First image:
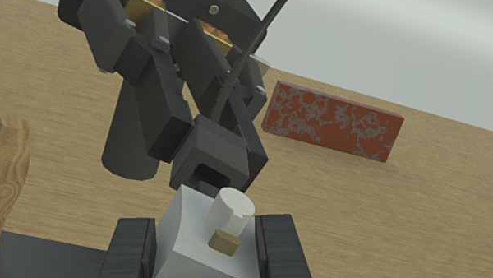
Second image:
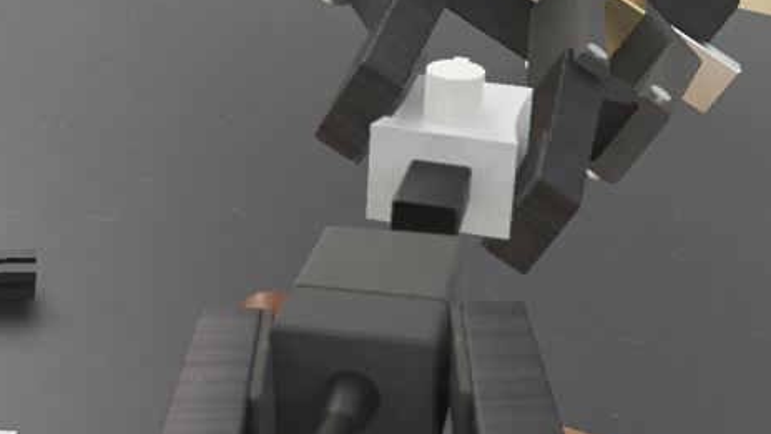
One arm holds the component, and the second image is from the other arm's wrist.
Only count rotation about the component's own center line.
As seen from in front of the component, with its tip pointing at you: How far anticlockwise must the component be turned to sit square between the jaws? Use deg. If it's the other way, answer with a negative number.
-29
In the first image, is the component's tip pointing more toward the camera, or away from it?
Away
